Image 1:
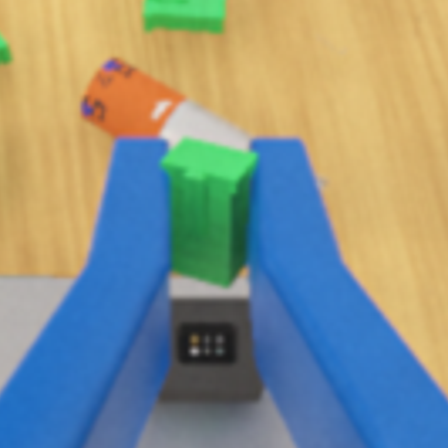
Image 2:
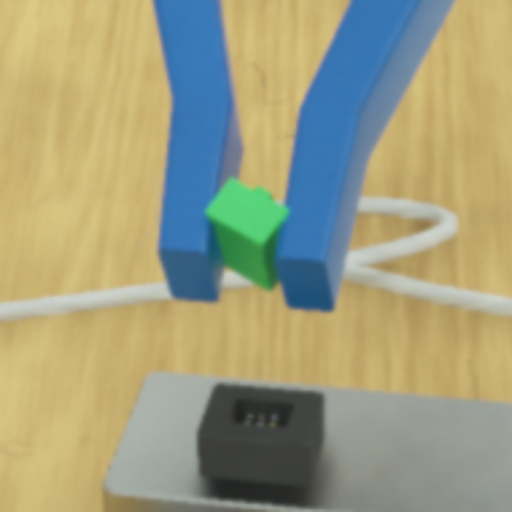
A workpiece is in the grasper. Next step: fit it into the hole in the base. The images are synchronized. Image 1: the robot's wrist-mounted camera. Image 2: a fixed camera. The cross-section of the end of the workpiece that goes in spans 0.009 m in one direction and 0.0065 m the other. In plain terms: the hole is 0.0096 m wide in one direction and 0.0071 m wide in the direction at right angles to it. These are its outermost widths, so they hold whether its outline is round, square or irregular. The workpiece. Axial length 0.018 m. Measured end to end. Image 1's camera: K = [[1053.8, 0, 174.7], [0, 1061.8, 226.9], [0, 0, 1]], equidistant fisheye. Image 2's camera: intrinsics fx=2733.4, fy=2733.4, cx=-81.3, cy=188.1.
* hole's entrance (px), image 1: (207, 342)
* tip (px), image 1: (208, 268)
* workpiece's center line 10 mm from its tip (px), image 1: (209, 207)
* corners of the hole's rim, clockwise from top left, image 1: (177, 321), (236, 321), (237, 364), (177, 364)
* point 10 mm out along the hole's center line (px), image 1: (209, 323)
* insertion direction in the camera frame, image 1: [0.00, 0.39, 0.92]
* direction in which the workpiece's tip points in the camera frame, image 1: [0.01, 0.82, 0.57]
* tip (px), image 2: (258, 264)
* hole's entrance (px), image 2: (261, 412)
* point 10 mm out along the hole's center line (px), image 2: (259, 360)
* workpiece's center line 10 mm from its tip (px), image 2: (252, 234)
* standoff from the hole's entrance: 0.0288 m
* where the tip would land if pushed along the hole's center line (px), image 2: (262, 419)
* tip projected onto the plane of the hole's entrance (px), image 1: (203, 331)

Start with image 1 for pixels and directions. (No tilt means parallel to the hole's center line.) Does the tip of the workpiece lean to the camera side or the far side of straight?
It leans to the camera side, by 32°.

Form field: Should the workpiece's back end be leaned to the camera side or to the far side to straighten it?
The back end should be leaned 32° to the camera side.

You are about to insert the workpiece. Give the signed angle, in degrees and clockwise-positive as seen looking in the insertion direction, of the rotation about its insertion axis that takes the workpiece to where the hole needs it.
-26°

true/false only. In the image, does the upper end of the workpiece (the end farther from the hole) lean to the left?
true

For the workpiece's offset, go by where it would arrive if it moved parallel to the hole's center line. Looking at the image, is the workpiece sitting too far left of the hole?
Yes

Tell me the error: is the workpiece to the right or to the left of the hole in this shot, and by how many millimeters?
To the left, 0.8 millimeters

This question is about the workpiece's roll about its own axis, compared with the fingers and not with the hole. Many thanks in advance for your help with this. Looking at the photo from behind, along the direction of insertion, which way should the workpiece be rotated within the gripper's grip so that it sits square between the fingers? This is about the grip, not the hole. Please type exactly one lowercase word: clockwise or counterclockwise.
counterclockwise

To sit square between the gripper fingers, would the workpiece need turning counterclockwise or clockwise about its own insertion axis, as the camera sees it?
Counterclockwise
